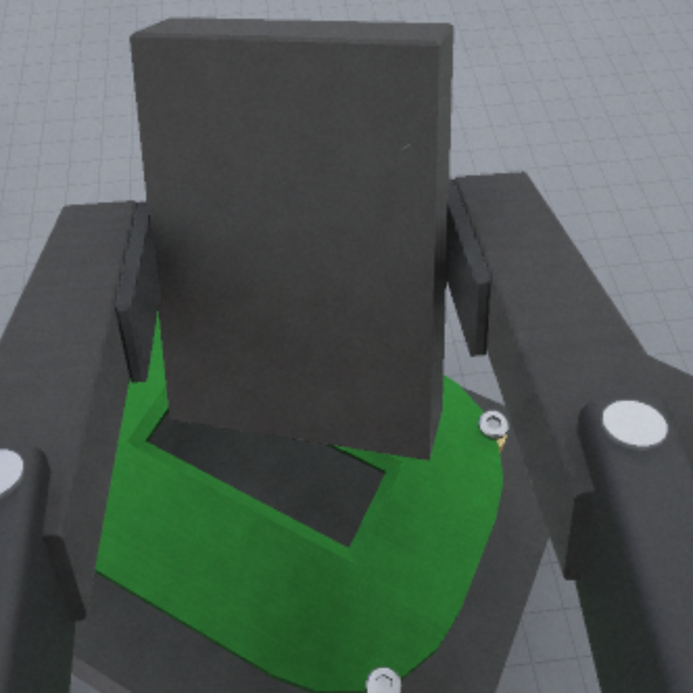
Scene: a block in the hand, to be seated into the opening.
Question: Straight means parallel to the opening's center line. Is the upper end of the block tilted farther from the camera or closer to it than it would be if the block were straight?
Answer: farther
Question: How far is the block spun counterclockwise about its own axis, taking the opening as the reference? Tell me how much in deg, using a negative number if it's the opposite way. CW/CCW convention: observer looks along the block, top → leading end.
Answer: +12
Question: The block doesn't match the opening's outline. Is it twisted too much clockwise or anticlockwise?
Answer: anticlockwise
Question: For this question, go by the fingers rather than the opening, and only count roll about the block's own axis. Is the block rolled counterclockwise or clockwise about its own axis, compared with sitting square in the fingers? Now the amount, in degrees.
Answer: Clockwise, 19 degrees
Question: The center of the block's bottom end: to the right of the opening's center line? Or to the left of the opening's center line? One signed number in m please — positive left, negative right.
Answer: -0.006
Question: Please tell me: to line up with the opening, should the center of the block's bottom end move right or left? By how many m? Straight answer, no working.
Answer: Left, 0.006 m
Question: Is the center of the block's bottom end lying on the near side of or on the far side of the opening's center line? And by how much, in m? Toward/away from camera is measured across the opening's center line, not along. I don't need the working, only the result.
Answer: Near side, 0.008 m
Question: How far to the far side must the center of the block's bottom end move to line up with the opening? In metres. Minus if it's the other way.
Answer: +0.008
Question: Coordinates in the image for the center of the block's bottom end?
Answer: x=306, y=417
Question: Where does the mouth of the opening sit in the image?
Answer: x=263, y=452
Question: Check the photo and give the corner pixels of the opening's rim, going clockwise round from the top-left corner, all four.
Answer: x=189, y=371, x=386, y=467, x=349, y=545, x=143, y=437
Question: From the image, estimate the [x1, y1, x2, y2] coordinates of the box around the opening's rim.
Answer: [143, 371, 386, 545]
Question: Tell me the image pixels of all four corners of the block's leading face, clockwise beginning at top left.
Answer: x=202, y=380, x=438, y=414, x=426, y=460, x=174, y=420
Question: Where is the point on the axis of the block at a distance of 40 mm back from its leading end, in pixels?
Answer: x=294, y=112
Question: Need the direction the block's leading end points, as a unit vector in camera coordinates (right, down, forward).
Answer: [0.03, 0.93, 0.36]
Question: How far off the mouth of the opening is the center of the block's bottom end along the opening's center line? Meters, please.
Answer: 0.027 m
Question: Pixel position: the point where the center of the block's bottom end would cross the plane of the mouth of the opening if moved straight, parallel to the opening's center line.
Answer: x=308, y=498
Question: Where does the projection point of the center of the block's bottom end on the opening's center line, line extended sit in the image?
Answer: x=252, y=366
